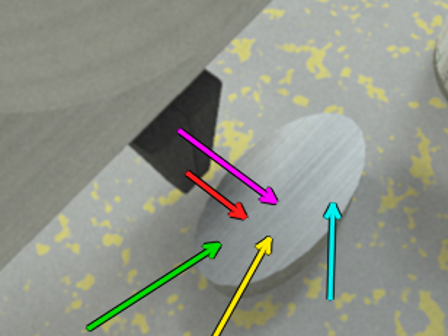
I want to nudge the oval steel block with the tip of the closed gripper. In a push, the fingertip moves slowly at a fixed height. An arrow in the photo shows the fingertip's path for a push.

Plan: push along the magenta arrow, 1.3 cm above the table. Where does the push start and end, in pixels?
From (179, 131) to (274, 201)

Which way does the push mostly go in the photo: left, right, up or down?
right

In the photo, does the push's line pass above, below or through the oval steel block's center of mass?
Through it

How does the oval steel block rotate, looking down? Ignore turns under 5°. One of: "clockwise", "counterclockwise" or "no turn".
no turn
